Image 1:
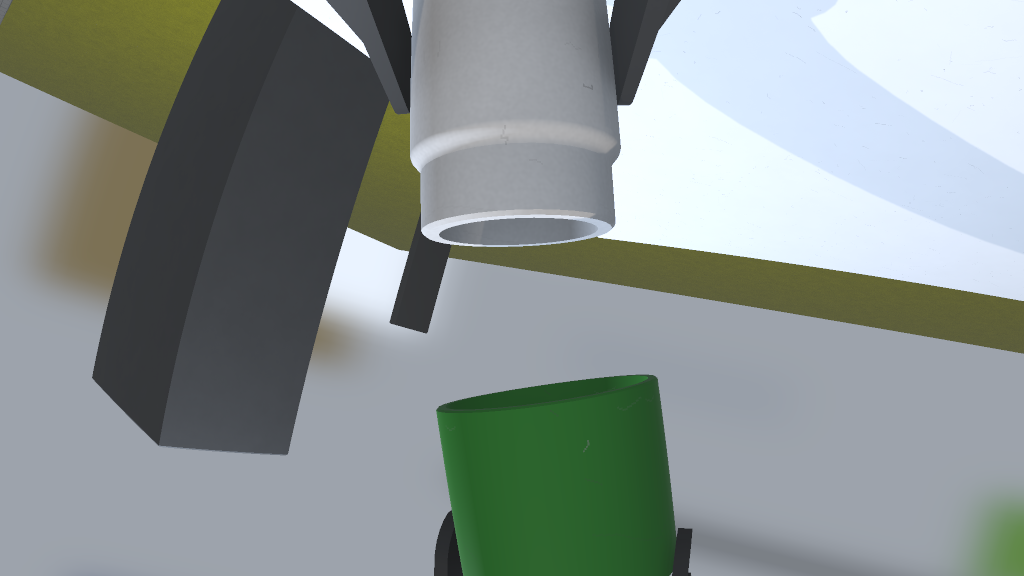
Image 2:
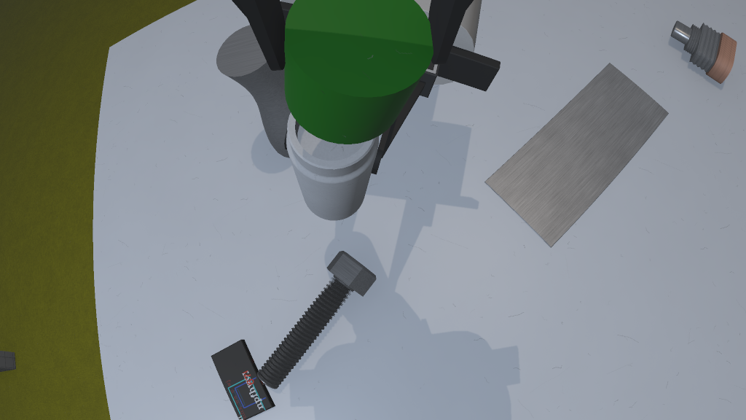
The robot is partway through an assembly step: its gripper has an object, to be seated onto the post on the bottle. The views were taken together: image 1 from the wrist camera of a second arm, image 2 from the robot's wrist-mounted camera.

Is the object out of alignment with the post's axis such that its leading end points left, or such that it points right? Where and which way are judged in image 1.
left

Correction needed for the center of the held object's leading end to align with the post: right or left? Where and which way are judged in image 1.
left

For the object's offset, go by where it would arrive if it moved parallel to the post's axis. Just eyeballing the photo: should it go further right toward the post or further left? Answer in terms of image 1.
It should go further left.

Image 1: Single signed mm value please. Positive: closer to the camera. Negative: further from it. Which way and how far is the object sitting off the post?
2

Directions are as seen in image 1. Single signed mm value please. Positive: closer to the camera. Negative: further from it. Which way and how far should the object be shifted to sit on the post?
-2

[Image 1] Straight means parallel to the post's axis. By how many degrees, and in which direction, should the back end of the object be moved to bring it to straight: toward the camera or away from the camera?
2°, away from the camera

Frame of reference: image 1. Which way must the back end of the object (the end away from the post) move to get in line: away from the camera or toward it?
Away from the camera
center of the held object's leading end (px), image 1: (546, 391)
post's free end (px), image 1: (518, 233)
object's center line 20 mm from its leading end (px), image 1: (562, 505)
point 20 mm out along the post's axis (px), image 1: (523, 348)
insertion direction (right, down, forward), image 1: [-0.04, -1.00, 0.08]
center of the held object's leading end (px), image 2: (344, 88)
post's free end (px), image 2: (332, 125)
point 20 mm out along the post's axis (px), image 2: (331, 102)
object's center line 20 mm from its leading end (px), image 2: (354, 55)
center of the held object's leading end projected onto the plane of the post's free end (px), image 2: (343, 122)
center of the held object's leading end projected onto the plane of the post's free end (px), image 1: (539, 230)

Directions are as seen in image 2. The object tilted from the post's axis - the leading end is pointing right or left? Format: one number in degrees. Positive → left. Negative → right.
6

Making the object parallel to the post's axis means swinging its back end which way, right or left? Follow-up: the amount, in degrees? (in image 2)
6 degrees left

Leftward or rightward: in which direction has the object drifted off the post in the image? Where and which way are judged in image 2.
Rightward
